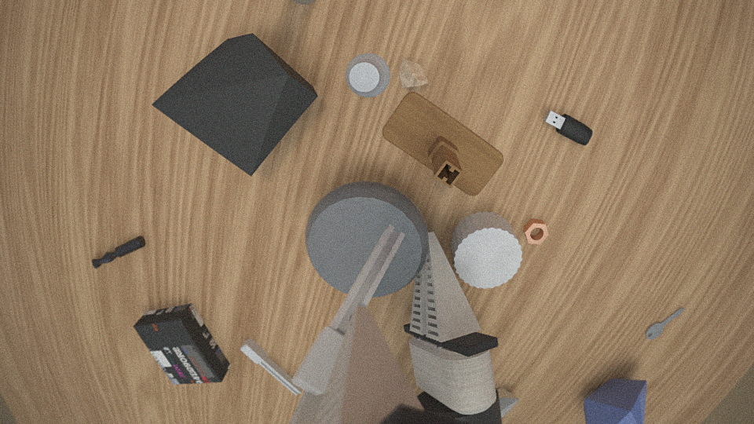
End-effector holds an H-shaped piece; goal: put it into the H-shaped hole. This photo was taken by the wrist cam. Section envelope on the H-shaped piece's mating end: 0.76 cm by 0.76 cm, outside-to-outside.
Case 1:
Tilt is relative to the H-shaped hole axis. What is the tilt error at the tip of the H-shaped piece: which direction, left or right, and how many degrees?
Right, 22°
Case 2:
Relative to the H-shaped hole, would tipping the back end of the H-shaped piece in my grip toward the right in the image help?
Yes
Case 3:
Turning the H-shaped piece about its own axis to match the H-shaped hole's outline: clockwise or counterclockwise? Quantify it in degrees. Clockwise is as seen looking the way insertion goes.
clockwise, 3°
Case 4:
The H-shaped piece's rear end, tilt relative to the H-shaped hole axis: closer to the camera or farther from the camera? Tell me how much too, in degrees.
farther, 23°
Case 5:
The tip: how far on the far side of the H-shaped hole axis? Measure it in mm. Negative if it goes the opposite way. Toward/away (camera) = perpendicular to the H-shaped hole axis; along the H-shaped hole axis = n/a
8.4
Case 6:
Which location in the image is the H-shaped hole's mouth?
[448, 174]
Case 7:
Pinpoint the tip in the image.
[394, 233]
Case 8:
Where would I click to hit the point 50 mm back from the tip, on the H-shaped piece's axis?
[338, 332]
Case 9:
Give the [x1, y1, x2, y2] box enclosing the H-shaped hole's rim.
[437, 164, 459, 184]
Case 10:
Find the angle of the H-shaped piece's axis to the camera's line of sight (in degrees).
55°
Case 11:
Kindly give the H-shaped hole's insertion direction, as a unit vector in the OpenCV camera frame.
[0.09, -0.39, 0.92]
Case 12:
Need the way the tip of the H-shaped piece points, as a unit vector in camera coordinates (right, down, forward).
[0.42, -0.68, 0.60]
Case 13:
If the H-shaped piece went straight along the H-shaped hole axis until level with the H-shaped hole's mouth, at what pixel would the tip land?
[399, 191]
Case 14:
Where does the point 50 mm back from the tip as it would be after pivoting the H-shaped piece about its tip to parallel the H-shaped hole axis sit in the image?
[385, 303]
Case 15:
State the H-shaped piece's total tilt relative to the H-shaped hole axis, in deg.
32°
